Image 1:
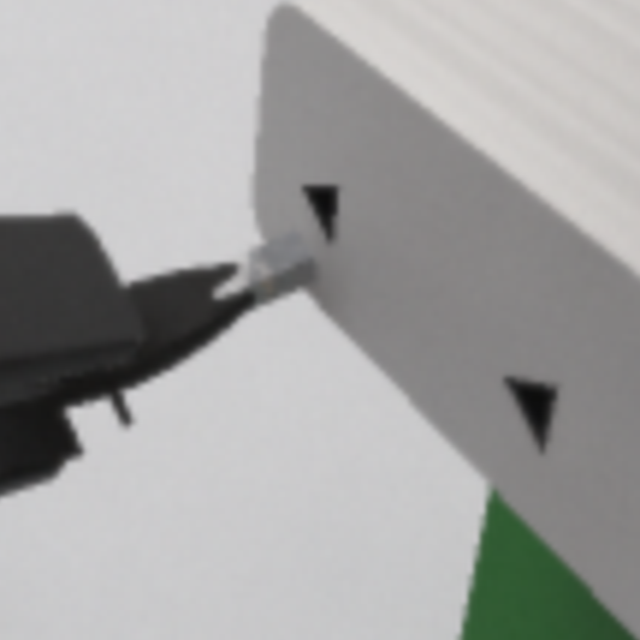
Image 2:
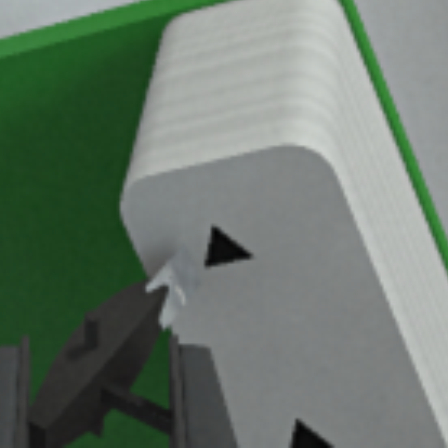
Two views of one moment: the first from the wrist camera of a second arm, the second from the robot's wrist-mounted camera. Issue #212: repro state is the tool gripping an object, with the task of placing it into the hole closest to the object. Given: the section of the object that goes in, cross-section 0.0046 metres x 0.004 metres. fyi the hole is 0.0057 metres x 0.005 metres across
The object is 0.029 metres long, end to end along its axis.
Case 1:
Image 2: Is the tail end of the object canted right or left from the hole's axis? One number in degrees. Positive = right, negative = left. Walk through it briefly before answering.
Tip at [184, 264]
20 mm back along its center line: [85, 379]
If it were straight, that would be at [159, 406]
The difference has a component of 77.7 px left
At about 10.45 px/mm, that's 77.7 / 10.45 = 7.4 mm
Its tail end leans asin(7.4 / 20) = 22° that way, so its tip points right
So: -22
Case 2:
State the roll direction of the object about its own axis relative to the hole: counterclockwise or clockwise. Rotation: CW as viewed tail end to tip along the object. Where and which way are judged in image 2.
clockwise
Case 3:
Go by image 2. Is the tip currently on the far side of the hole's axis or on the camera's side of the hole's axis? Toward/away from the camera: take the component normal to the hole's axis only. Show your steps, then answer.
Image 2: tip at [184, 264], hole at [223, 249]
Image 1: tip at [309, 256], hole at [324, 207]
Let g be the gap along the axis, d the offset away from image 2's camera, and s the offset to the right in image 2
s ≈ -4.0 mm
In image 2 it looks 2.2 mm out along the axis: 0.63 g + 0.77 d + 0.01 s = 2.2
In image 1 it looks 2.2 mm out along the axis: 0.88 g - 0.19 d - 0.44 s = 2.2
Solving: g = 1.0 mm, d = 2.1 mm
So: far side
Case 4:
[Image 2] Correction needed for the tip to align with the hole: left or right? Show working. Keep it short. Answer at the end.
Tip at [184, 264], hole at [223, 249]
Gap along the axis ≈ 0.9 mm
Pushed straight in, it lands at [185, 258]
Its miss has a component of 36.9 px left
Scale that way ≈ 9.32 px/mm
Offset = 36.9 / 9.32 = 4.0 mm
So: right
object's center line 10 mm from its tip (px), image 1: [197, 305]
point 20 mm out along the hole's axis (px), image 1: [98, 267]
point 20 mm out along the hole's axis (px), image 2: [204, 390]
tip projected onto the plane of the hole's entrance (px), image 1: [319, 253]
